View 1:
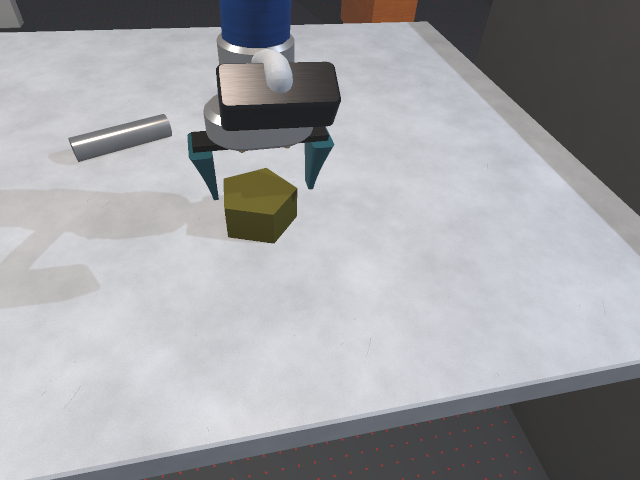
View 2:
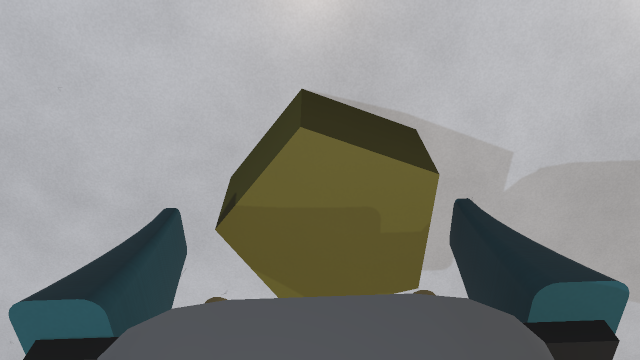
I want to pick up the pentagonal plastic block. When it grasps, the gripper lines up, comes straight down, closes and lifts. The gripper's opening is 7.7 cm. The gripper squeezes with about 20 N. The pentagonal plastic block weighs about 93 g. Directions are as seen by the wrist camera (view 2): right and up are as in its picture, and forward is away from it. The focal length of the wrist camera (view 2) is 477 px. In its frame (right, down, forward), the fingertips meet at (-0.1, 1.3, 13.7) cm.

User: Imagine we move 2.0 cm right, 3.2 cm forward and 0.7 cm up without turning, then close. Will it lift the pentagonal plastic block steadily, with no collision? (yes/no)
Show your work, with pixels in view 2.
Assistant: Open fingertips: (264, 202) and (481, 195)
Their height above the table: 0.8 cm
Way in: a finger hits the pentagonal plastic block at (253, 227).
Answer: no

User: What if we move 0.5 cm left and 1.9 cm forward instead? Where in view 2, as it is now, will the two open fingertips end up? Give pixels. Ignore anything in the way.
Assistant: (185, 224) and (420, 216)
